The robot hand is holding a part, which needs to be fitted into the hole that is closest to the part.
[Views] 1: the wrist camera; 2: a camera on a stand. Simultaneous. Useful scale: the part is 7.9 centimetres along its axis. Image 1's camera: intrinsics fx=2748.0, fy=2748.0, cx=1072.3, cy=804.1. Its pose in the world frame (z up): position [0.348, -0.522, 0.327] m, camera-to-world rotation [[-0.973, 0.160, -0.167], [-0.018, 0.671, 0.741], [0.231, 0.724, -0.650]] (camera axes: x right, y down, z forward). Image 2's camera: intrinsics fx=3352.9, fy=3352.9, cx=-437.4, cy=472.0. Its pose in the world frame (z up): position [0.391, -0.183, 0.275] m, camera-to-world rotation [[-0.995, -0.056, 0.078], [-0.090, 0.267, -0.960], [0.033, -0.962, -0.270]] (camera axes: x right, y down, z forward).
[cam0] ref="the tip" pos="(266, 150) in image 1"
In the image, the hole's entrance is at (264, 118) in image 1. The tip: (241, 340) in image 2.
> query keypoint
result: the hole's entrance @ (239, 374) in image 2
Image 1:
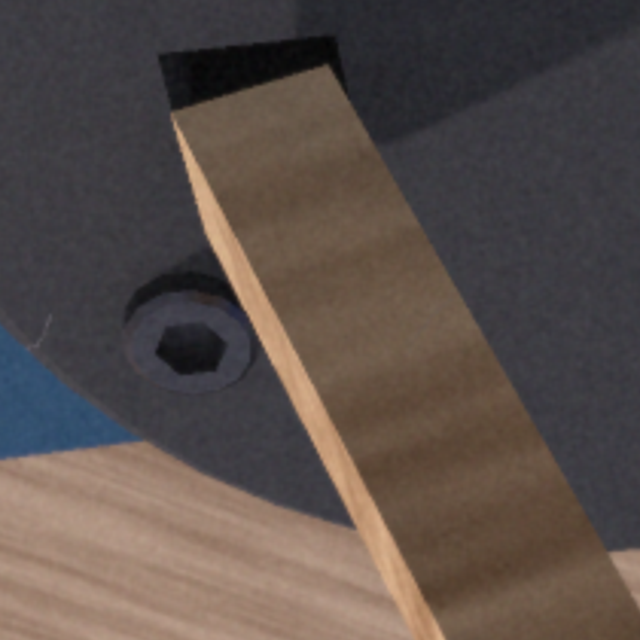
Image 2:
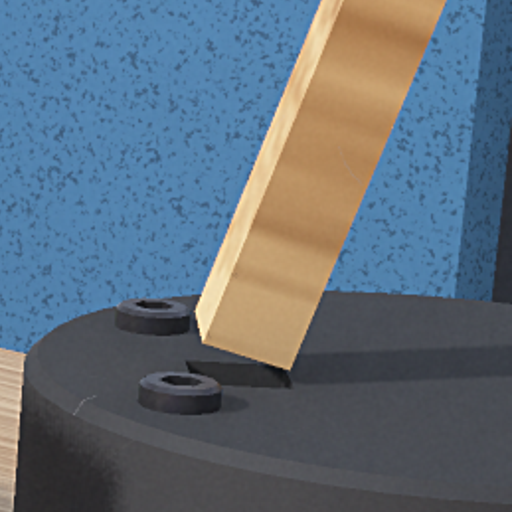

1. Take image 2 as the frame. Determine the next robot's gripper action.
Tilt the part's tail end 16° left and 6° away from the camera, pivoting on its tip. Then slide it straight in.
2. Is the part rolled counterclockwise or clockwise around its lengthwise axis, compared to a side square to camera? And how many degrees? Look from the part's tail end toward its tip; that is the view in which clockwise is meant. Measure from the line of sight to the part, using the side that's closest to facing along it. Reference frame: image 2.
Counterclockwise, 13°
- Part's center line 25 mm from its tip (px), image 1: (469, 525)
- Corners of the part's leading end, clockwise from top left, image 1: (170, 112), (328, 64), (355, 185), (206, 233)
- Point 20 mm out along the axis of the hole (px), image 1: (283, 388)
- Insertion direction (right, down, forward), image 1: [-0.23, -0.72, 0.65]
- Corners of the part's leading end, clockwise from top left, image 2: (195, 310), (280, 337), (289, 370), (202, 343)
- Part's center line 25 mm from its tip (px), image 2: (360, 53)
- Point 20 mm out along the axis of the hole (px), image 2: (261, 128)
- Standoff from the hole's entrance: 2.8 mm
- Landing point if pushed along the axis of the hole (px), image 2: (238, 374)
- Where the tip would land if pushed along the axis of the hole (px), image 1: (263, 116)
